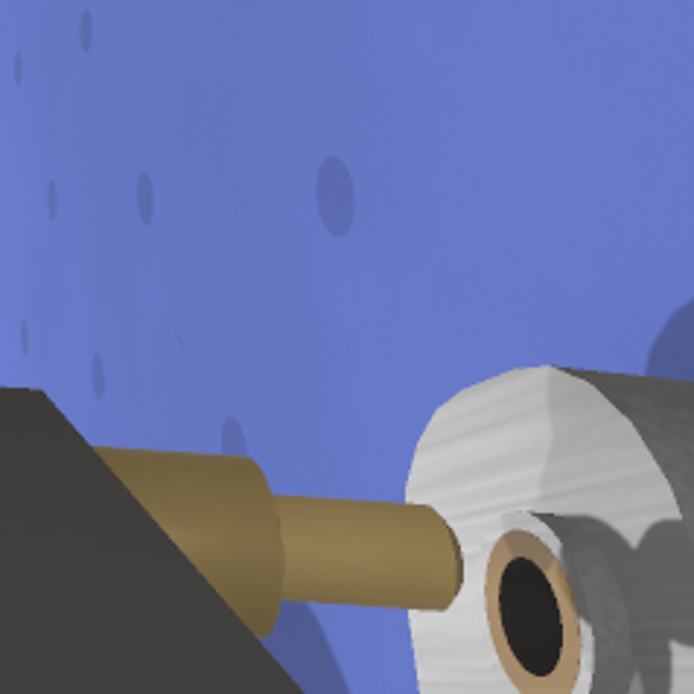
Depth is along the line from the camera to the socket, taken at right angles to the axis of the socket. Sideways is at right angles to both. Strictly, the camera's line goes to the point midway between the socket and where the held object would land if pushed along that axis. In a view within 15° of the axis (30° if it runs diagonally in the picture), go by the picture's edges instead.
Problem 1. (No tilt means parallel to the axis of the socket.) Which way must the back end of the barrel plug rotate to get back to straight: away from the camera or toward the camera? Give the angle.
Toward the camera, 2°

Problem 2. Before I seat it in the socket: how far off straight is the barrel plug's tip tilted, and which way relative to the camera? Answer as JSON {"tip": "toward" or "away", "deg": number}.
{"tip": "toward", "deg": 2}

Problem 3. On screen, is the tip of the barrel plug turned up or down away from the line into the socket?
up

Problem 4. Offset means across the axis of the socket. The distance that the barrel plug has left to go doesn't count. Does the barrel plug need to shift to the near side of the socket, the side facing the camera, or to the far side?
near

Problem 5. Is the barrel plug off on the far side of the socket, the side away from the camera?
Yes

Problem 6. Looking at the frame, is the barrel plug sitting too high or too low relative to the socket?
Too high

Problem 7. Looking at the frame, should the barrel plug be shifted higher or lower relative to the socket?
Lower
